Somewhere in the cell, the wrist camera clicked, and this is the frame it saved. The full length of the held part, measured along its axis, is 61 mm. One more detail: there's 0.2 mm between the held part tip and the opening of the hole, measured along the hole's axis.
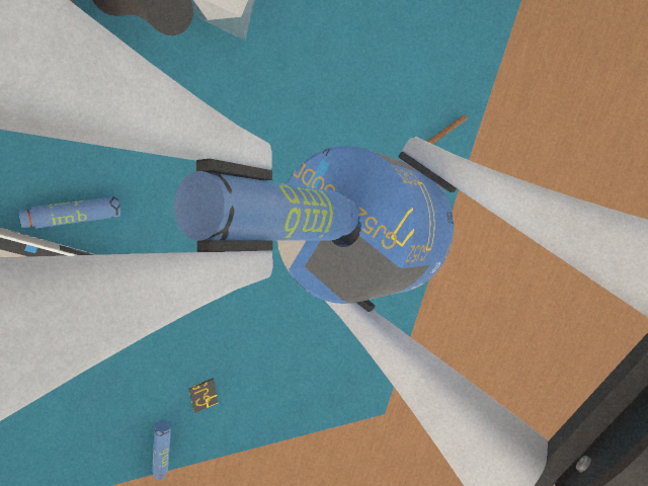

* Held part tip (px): [342, 216]
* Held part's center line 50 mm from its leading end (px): [234, 208]
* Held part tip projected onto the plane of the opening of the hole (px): [343, 216]
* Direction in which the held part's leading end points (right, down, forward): [0.52, -0.02, 0.85]
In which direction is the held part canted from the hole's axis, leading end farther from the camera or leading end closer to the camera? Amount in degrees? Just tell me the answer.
Closer, 1.0 deg
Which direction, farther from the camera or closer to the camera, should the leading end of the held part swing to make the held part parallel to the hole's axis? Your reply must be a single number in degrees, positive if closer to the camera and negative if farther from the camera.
-1.0
